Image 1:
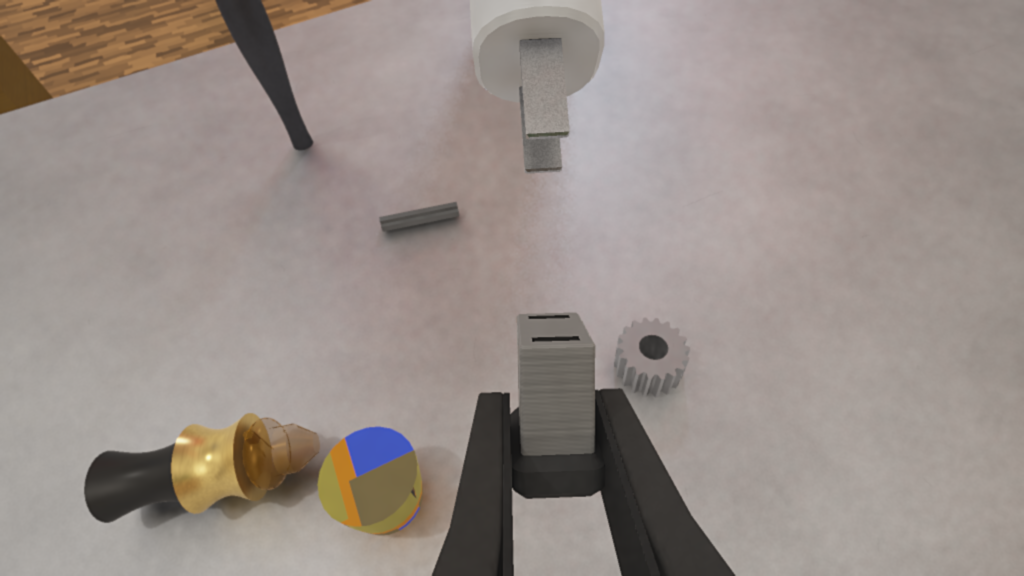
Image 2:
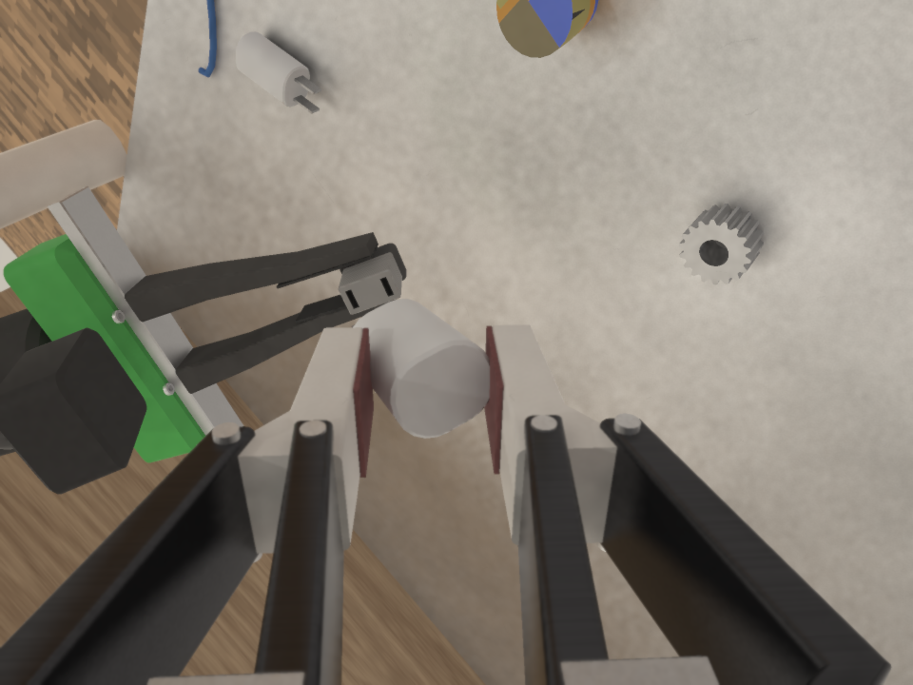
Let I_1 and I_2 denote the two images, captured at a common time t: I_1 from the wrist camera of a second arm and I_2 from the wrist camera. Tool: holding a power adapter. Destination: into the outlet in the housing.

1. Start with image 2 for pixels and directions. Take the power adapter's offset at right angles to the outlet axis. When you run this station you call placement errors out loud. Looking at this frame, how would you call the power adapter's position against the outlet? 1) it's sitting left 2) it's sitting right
2
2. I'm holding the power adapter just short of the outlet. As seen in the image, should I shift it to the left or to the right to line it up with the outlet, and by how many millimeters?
To the left, 3.6 mm
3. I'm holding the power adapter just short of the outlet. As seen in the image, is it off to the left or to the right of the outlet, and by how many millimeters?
To the right, 3.6 mm
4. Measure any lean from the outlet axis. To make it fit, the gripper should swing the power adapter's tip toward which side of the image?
Right
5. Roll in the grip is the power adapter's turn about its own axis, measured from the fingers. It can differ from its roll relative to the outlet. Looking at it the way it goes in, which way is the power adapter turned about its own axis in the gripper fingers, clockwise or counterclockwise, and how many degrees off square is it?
22° counterclockwise
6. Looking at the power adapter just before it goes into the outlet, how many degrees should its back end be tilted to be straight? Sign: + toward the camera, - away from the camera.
-14°
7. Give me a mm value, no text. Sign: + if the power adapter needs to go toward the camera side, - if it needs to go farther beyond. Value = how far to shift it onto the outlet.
-2.7
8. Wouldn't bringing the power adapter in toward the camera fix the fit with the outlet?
No
